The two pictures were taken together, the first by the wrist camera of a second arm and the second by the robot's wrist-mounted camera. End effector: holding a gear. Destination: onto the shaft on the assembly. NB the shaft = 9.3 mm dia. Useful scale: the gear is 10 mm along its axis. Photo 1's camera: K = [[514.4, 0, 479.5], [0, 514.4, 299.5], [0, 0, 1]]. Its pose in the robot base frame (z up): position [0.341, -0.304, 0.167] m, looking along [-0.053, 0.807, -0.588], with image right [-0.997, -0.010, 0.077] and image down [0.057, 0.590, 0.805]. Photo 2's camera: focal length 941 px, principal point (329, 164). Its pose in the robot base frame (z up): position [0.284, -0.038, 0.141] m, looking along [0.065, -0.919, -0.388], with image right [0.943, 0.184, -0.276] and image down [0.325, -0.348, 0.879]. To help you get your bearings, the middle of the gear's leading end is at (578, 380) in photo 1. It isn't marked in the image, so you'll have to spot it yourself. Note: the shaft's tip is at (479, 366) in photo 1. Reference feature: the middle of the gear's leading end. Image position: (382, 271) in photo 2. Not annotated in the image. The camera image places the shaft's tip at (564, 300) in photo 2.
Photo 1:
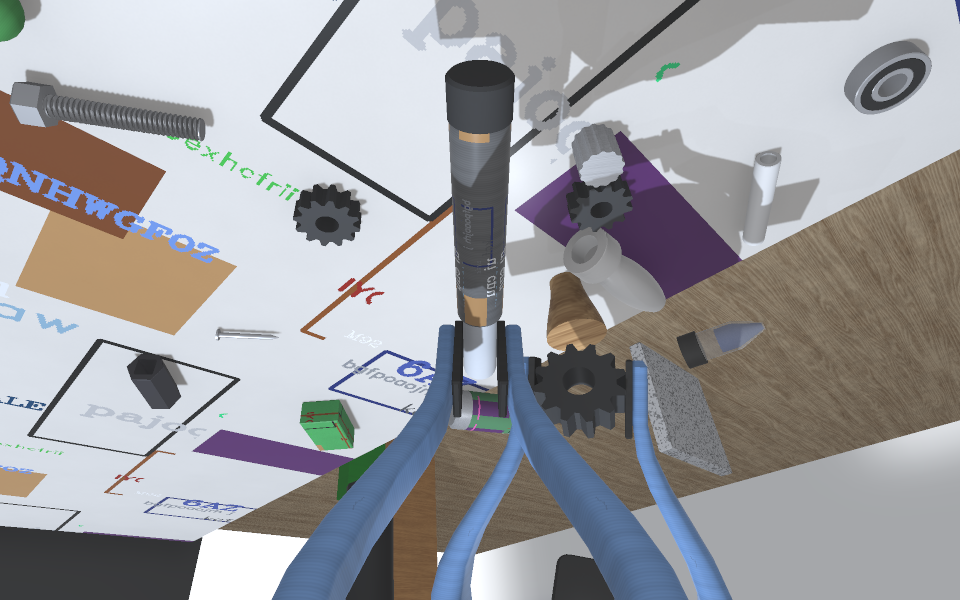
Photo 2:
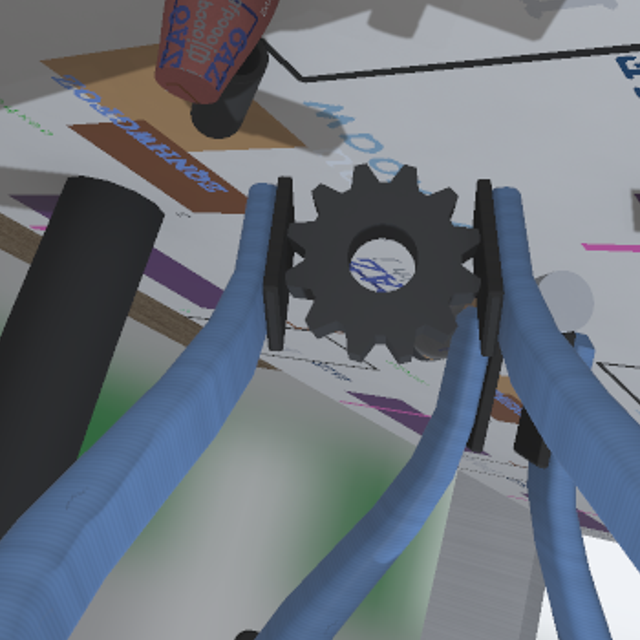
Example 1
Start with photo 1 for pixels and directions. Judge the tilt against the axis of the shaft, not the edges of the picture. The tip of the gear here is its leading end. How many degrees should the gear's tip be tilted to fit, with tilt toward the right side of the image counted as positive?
12°
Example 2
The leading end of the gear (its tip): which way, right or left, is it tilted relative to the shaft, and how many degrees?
Left, 12°
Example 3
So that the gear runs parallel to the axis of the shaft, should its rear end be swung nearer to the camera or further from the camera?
nearer
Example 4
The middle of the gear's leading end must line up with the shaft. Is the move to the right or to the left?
left
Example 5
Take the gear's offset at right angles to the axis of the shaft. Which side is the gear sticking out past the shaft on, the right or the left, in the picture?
right
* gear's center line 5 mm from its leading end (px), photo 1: (579, 389)
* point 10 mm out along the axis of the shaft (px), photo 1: (479, 385)
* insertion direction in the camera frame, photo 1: [0.00, -0.68, -0.73]
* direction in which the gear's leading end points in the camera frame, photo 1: [-0.21, -0.66, -0.72]
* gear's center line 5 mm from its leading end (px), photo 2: (382, 264)
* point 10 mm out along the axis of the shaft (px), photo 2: (592, 294)
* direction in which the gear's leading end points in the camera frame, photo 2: [0.05, 0.30, 0.95]
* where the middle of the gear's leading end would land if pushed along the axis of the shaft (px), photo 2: (378, 273)
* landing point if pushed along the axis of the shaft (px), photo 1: (580, 374)
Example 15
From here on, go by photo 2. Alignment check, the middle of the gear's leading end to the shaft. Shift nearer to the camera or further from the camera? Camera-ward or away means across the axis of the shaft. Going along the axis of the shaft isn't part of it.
further
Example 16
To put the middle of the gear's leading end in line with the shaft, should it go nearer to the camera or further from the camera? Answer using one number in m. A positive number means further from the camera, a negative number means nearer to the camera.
+0.026
